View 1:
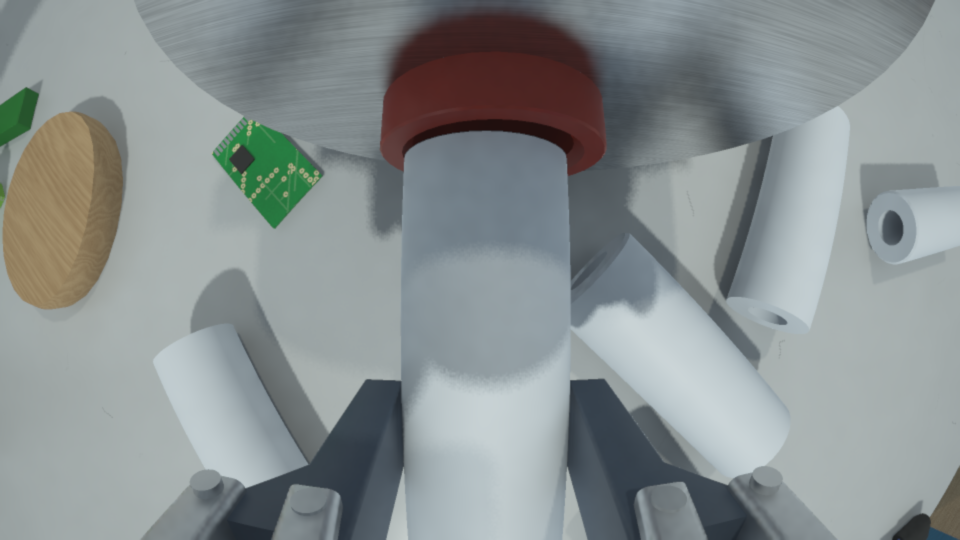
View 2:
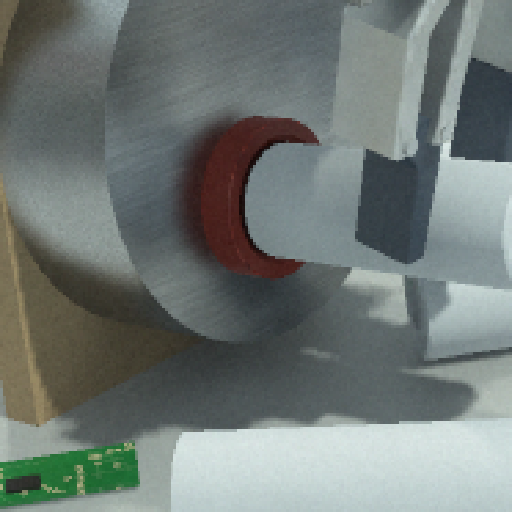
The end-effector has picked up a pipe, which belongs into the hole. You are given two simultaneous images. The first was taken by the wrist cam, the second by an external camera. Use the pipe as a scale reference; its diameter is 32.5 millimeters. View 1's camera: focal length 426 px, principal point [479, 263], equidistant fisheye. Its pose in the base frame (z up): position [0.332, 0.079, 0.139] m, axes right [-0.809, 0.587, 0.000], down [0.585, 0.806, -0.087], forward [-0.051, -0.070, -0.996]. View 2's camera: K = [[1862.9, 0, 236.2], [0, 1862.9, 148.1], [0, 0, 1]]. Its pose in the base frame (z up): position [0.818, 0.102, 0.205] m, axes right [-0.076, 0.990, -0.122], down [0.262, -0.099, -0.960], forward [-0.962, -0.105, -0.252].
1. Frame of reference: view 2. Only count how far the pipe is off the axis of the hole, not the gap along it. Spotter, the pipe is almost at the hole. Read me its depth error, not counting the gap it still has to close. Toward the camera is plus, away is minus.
+1.6 mm

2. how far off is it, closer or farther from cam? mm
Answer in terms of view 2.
closer, 1.6 mm

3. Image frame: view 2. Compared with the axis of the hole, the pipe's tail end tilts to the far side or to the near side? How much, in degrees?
0.0°
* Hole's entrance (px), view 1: [493, 156]
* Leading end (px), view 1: [485, 162]
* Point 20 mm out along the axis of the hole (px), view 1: [493, 253]
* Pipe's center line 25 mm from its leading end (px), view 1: [485, 286]
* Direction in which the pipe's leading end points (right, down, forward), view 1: [0.00, -1.00, 0.09]
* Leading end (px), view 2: [282, 199]
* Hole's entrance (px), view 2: [282, 198]
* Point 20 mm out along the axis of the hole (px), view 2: [337, 205]
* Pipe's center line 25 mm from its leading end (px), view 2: [352, 208]
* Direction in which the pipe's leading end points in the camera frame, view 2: [-0.76, -0.07, 0.65]
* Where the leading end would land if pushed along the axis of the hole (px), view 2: [278, 199]
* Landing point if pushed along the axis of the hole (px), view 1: [485, 155]
